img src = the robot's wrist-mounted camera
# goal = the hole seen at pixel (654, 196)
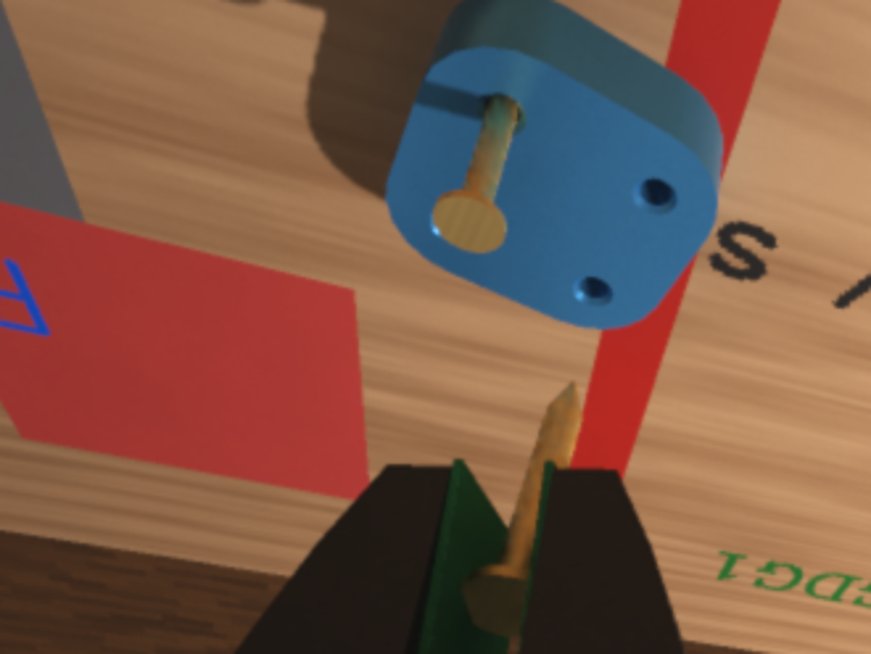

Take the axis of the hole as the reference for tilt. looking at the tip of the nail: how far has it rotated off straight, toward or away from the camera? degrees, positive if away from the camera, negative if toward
+13°
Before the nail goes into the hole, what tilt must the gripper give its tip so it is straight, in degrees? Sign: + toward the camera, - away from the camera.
+13°
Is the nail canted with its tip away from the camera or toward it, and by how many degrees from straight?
Tip away from the camera, 13°
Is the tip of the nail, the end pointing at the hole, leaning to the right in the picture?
Yes
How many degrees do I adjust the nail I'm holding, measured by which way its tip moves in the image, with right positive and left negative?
-3°
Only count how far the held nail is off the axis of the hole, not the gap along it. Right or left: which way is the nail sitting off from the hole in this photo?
left
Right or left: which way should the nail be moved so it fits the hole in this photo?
right
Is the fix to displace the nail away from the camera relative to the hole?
Yes
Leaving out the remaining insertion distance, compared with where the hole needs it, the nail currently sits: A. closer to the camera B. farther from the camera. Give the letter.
A
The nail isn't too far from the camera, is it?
No, it isn't.
